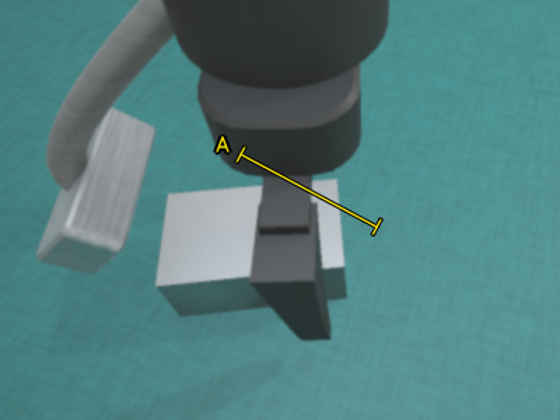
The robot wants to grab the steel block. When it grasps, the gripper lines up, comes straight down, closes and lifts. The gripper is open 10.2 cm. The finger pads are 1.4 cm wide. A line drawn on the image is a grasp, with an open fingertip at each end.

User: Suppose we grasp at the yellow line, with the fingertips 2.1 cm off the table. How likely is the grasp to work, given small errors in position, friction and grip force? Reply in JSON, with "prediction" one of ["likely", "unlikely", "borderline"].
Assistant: {"prediction": "unlikely"}
